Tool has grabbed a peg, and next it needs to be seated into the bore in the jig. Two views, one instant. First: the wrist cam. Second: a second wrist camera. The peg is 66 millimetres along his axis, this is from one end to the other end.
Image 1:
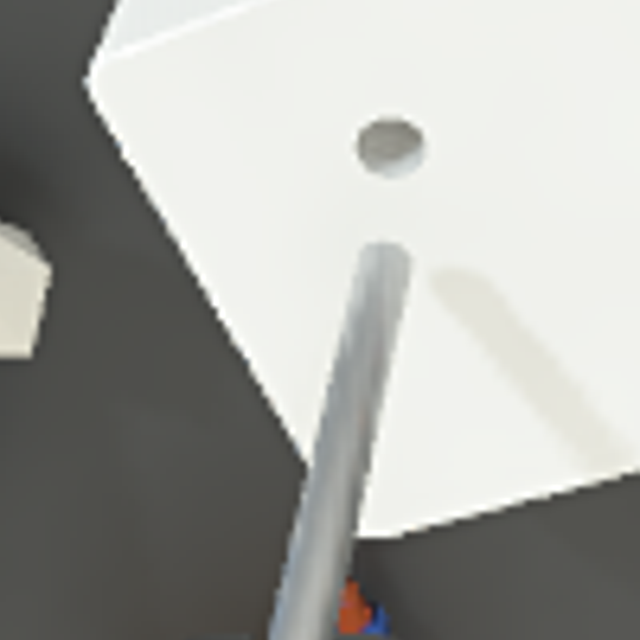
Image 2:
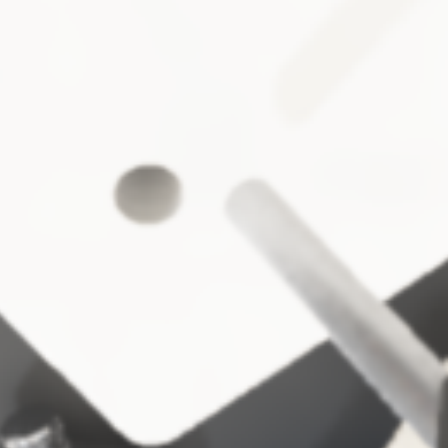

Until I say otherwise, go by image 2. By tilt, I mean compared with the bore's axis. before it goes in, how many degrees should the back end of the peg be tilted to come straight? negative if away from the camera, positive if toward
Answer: +6°
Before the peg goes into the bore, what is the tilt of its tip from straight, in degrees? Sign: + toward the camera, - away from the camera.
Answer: +6°
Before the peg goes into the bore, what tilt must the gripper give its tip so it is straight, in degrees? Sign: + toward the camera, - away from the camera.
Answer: -6°
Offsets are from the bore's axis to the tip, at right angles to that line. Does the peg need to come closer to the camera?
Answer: No.
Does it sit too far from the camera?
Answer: No.
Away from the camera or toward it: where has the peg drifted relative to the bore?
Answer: Toward it
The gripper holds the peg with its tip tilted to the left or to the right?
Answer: The tip is tilted to the left.
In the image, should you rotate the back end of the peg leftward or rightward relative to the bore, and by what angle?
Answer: Leftward, 19°
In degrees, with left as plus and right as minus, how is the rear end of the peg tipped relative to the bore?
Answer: -19°
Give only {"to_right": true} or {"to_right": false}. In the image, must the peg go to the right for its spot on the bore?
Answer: {"to_right": false}
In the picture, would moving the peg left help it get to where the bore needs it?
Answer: Yes
